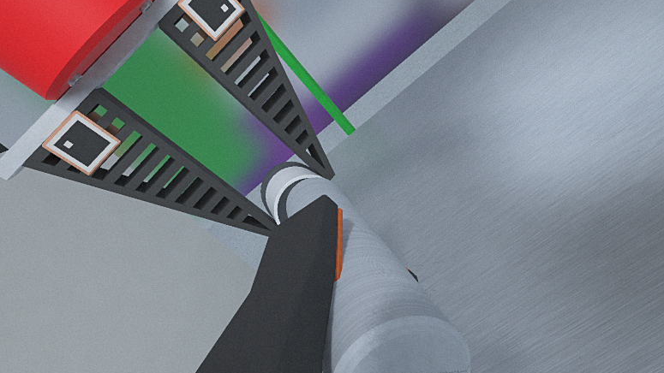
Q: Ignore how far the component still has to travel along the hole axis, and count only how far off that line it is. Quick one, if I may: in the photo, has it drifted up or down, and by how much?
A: Up, 2 mm

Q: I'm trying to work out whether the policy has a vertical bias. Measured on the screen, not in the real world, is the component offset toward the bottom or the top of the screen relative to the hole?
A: Top

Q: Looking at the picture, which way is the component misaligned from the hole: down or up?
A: Up

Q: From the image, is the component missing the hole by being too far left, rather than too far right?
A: No

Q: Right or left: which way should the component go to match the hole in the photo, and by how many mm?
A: Left, 2 mm

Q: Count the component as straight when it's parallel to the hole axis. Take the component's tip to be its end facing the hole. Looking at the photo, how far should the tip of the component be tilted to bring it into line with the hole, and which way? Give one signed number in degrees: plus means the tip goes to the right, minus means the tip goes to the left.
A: -5°

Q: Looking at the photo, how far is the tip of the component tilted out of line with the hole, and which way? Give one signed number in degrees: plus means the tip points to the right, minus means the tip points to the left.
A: 5°

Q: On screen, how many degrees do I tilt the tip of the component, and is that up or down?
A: 4°, down

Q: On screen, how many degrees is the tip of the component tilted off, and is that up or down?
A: 4°, up

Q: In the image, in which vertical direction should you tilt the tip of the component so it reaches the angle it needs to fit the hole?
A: Down
